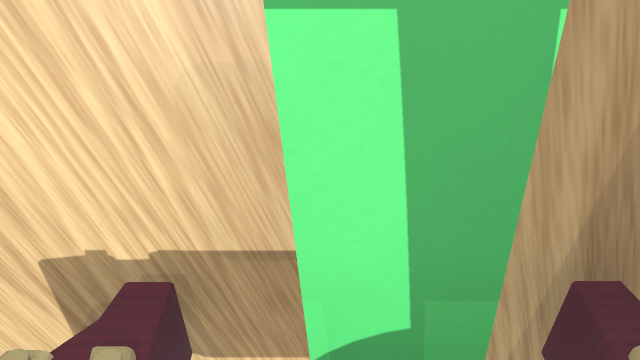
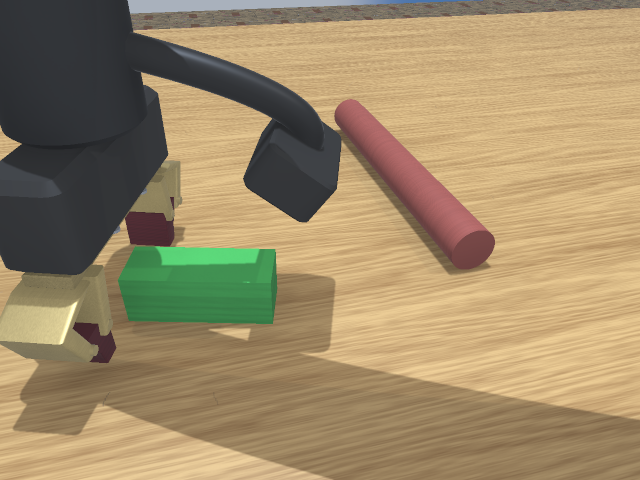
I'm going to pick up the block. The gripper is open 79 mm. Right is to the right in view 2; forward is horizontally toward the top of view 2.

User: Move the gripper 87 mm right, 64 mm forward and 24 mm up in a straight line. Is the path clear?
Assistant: No.
